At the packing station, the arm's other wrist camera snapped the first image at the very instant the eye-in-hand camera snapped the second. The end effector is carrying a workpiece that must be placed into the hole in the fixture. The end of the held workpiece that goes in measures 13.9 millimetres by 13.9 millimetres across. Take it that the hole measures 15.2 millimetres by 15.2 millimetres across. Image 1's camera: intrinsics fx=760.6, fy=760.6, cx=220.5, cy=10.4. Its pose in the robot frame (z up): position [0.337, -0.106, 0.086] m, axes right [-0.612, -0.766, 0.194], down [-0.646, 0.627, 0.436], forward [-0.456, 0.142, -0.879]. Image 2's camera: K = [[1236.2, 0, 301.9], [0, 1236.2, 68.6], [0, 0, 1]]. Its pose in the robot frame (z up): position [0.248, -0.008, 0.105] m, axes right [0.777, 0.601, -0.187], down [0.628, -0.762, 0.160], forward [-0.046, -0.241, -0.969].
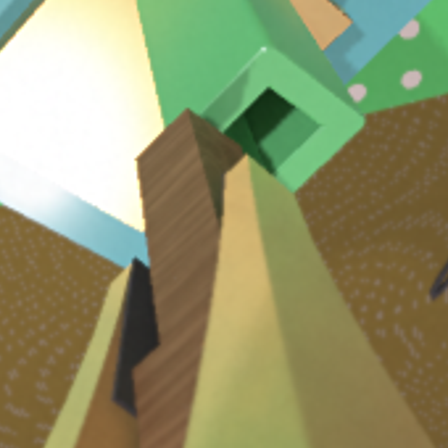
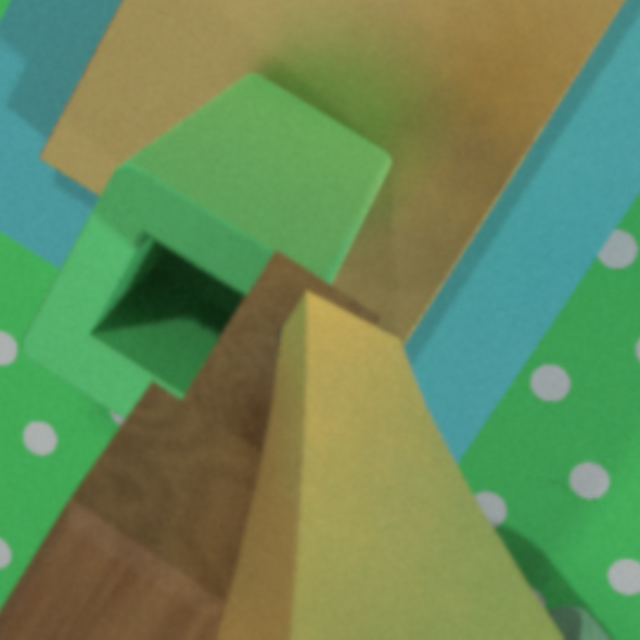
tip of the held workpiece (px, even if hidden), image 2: [297, 328]
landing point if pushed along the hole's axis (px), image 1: [184, 136]
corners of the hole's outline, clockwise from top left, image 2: [143, 235], [251, 303], [192, 402], [87, 336]
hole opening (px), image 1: [269, 135]
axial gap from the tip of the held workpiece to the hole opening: 4.4 mm
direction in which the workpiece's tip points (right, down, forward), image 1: [-0.18, -0.43, 0.89]
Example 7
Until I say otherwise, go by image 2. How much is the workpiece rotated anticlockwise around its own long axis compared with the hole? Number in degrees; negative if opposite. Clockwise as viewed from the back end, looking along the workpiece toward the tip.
-2
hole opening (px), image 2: [168, 320]
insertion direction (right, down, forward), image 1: [-0.19, -0.44, 0.88]
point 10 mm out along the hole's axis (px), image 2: [142, 351]
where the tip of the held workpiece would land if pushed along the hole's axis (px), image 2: [304, 314]
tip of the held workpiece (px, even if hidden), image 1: [187, 149]
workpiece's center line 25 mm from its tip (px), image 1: [210, 244]
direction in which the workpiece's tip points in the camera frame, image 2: [0.17, -0.17, 0.97]
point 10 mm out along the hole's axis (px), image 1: [283, 166]
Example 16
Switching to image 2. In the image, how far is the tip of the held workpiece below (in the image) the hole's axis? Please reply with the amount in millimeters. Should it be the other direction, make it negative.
-1.9
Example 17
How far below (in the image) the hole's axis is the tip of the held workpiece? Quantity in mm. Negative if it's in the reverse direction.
-1.9
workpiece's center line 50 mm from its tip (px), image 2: [180, 574]
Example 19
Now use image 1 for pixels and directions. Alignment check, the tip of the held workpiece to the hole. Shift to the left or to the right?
right
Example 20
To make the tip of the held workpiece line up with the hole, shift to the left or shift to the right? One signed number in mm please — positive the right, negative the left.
15.6
